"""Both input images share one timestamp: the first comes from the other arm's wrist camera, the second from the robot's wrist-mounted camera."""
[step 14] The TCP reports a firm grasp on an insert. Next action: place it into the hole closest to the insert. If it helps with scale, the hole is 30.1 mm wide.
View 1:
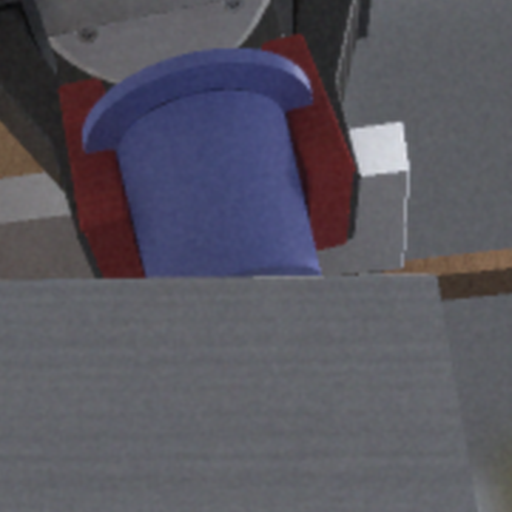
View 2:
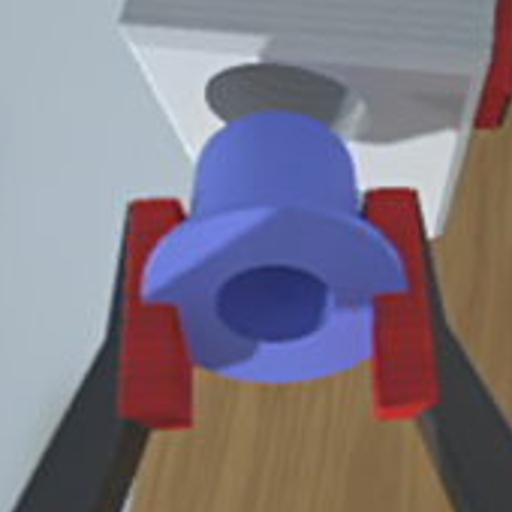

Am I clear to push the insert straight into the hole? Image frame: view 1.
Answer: No. Swing the insert's rear end 13° to the right and 27° further from the camera, pivoting on its leading end. Move the insert 2.1 mm nearer to the camera. Then guide it straight in.
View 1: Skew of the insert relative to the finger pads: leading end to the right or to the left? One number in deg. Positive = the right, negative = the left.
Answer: 0
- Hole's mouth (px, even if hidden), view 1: [238, 352]
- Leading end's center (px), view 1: [238, 297]
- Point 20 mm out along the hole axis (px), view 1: [238, 255]
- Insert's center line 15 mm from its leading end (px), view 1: [217, 209]
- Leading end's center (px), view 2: [275, 179]
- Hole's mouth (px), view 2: [286, 110]
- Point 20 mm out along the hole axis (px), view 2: [266, 212]
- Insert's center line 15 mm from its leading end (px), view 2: [275, 238]
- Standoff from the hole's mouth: 12.8 mm
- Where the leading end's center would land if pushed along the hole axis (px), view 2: [287, 115]
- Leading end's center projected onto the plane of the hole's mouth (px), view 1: [238, 360]
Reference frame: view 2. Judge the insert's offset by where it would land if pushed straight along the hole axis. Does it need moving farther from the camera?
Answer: No.
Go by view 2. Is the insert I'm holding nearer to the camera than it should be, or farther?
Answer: It's farther than it should be.
